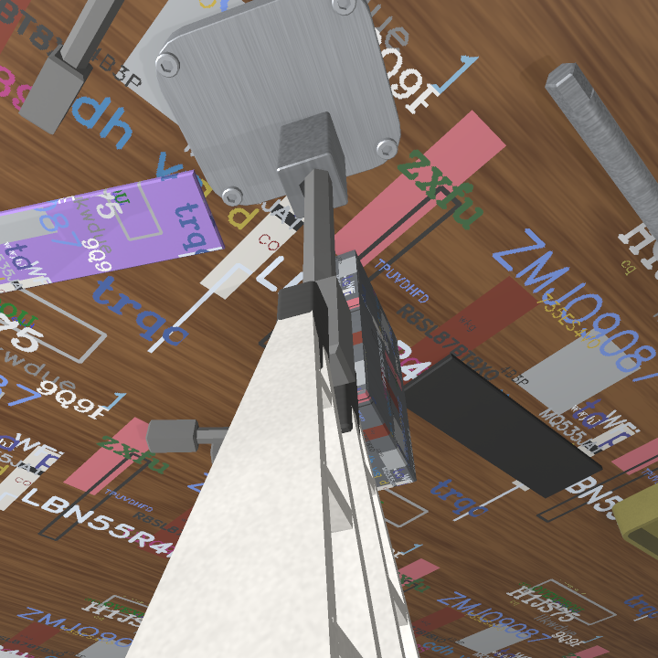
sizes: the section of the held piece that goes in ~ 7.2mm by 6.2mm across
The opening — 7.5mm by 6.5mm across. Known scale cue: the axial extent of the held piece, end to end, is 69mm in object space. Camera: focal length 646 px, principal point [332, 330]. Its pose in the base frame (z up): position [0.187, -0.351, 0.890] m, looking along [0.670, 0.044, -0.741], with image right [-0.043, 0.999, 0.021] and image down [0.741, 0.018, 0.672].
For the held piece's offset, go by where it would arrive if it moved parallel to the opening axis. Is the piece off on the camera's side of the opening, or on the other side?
the camera's side
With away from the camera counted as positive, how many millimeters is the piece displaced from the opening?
-3.1 mm
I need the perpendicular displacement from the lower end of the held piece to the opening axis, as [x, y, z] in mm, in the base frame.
[3.1, -1.4, 0.0]
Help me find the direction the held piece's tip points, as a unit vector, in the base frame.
[0.00, 0.00, -1.00]
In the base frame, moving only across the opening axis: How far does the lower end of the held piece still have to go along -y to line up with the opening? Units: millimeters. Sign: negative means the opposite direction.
1.4
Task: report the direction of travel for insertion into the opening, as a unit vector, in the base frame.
[0.00, 0.00, -1.00]
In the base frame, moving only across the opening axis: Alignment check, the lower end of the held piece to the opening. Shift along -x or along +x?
+x
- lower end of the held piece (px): [318, 180]
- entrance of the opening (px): [312, 187]
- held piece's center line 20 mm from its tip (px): [319, 222]
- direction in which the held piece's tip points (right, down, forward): [-0.02, -0.67, 0.74]
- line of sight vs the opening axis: 30°
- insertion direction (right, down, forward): [-0.02, -0.67, 0.74]
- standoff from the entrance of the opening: 1.6 mm
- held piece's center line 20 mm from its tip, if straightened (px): [319, 222]
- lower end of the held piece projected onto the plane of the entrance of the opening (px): [318, 177]
